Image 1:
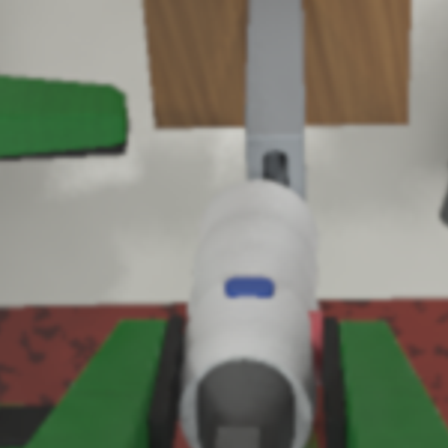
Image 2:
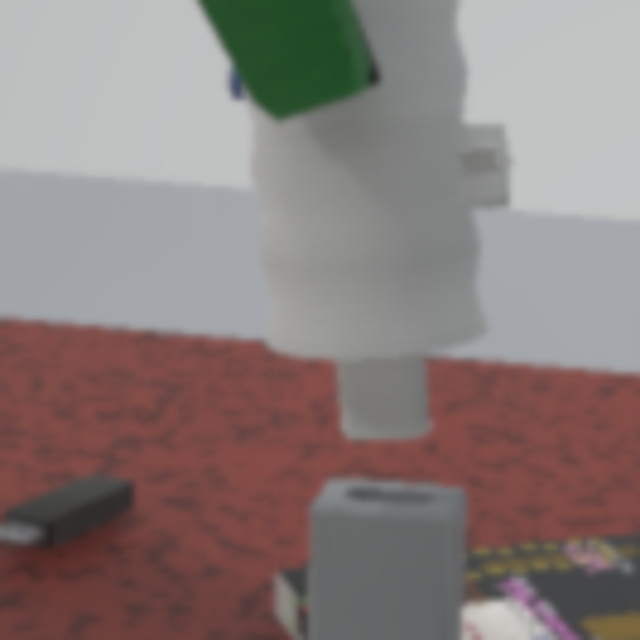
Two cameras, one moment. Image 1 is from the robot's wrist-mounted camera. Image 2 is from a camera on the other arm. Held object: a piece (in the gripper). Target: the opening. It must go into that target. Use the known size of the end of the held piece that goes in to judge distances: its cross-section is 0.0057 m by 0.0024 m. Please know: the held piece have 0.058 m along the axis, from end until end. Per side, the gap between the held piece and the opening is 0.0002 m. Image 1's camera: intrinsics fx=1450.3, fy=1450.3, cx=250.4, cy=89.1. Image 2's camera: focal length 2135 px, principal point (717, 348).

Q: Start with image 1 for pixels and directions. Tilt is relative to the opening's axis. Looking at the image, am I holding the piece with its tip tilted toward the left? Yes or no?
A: No
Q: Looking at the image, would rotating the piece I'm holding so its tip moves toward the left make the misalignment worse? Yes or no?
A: No
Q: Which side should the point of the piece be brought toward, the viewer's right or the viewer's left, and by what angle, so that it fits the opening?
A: The viewer's left, 1.5°
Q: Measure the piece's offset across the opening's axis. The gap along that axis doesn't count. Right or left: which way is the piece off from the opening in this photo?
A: It's off to the left.
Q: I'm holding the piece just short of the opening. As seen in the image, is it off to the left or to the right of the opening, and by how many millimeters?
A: To the left, 1.5 mm
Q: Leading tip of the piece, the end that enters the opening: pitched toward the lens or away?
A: Away
